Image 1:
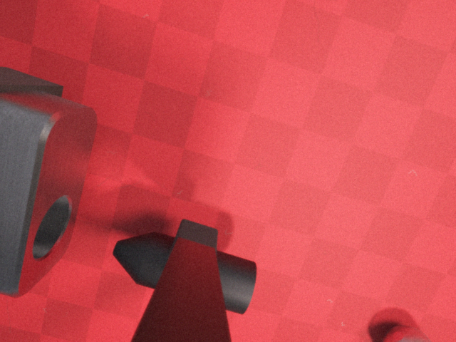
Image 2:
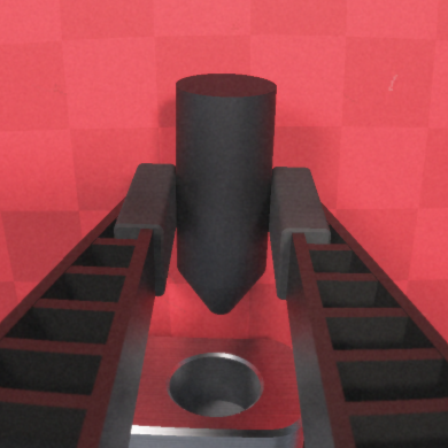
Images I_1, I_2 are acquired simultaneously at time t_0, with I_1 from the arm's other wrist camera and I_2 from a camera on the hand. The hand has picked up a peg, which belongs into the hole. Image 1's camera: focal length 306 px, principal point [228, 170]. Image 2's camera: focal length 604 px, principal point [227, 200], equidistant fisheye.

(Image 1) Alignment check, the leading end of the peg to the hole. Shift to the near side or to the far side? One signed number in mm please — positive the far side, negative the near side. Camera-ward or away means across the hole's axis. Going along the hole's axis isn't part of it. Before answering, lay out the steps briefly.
Image 1: tip at [115, 247], hole at [54, 227]
Image 2: tip at [220, 308], hole at [214, 382]
Let g be the gap along the axis, d the offset away from image 1's camera, and s the offset downward in image 1
s ≈ 0.7 mm
In image 1 it looks 23.4 mm out along the axis: 0.94 g + 0.34 d = 23.4
In image 2 it looks 1.1 mm across the axis (right is positive): 0.55 d + 0.83 s = 1.1
Solving: g = 24.6 mm, d = 0.9 mm
=> -0.9
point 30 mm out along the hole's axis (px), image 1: [129, 249]
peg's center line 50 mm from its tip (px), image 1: [234, 283]
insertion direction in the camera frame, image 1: [-0.95, -0.31, -0.08]
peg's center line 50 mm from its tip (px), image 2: [225, 111]
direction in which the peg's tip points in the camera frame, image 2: [-0.03, 0.91, 0.41]
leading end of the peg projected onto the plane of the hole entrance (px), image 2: [218, 382]
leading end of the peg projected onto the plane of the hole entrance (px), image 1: [54, 229]
